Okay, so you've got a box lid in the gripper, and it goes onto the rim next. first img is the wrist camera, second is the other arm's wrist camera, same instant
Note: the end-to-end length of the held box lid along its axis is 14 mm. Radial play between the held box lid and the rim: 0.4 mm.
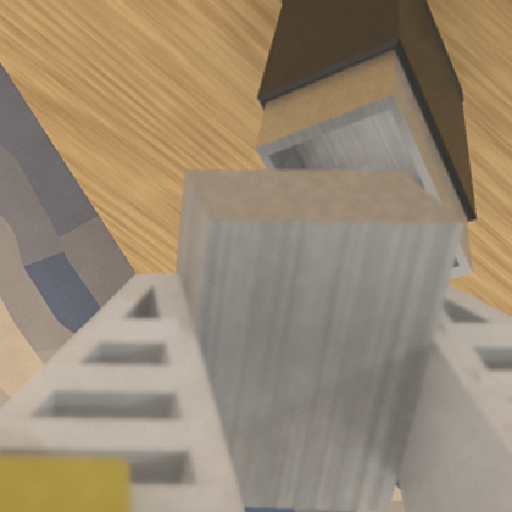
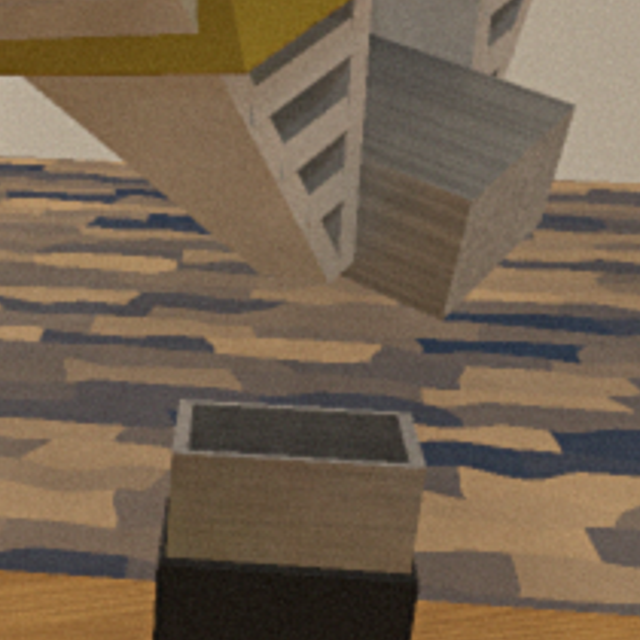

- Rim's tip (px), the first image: [364, 210]
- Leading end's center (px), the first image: [270, 308]
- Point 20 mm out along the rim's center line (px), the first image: [358, 308]
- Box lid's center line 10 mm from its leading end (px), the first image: [294, 355]
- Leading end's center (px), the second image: [359, 216]
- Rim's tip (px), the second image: [295, 432]
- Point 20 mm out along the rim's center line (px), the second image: [313, 257]
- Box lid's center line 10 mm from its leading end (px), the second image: [375, 135]
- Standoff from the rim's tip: 22.8 mm
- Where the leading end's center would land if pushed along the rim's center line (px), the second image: [337, 411]
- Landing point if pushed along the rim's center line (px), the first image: [289, 199]
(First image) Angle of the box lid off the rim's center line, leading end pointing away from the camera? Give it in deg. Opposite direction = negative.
11.3
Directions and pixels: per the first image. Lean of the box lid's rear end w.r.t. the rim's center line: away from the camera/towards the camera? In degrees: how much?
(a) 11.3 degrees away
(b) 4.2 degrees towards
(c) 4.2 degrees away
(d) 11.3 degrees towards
d
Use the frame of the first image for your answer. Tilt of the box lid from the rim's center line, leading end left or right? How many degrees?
Left, 18.3 degrees
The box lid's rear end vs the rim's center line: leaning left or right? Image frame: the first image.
Right
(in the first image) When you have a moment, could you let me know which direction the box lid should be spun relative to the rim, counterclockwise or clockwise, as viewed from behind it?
Counterclockwise
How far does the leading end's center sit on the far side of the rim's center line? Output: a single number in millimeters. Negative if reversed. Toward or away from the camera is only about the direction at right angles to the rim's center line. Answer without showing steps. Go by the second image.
8.0
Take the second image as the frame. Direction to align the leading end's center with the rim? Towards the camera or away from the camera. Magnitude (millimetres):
Towards, 8.0 mm
